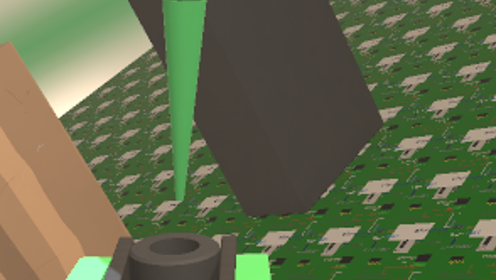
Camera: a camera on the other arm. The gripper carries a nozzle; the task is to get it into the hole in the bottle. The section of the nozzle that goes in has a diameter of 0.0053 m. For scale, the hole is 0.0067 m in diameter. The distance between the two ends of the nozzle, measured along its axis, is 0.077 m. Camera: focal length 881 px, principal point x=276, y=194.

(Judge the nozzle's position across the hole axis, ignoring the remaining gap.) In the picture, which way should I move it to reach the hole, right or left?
left
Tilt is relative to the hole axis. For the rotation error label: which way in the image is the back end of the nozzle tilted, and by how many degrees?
Right, 4°
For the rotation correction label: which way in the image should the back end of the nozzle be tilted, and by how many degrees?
Left, 4°
